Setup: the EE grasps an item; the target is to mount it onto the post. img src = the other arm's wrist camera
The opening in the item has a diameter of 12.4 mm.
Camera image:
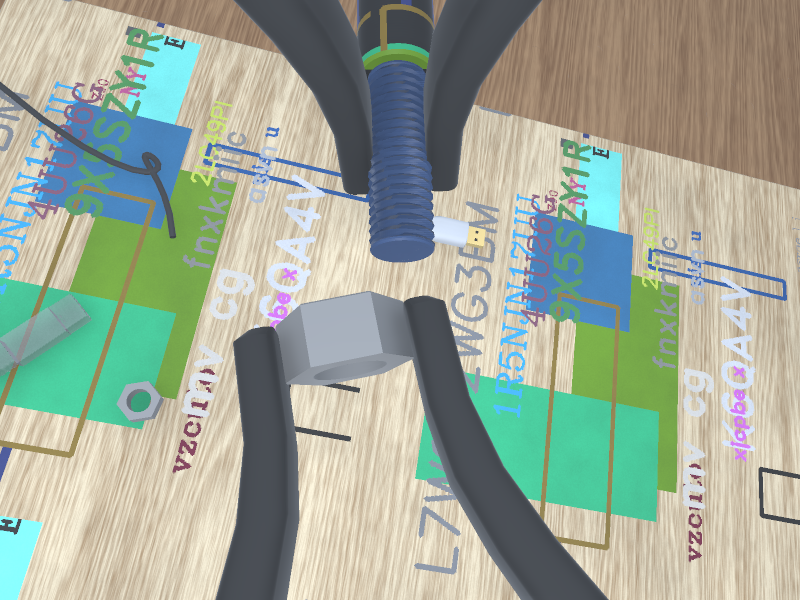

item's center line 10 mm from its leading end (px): (350, 369)
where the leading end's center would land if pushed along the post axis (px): (339, 250)
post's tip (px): (402, 251)
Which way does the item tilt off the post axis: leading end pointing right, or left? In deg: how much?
left, 10.3 degrees
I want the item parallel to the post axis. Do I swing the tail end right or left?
left
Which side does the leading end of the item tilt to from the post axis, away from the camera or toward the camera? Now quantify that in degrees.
toward, 0.7 degrees
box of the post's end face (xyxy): [370, 239, 434, 263]
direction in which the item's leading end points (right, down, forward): [-0.20, -0.94, 0.27]
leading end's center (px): (339, 312)
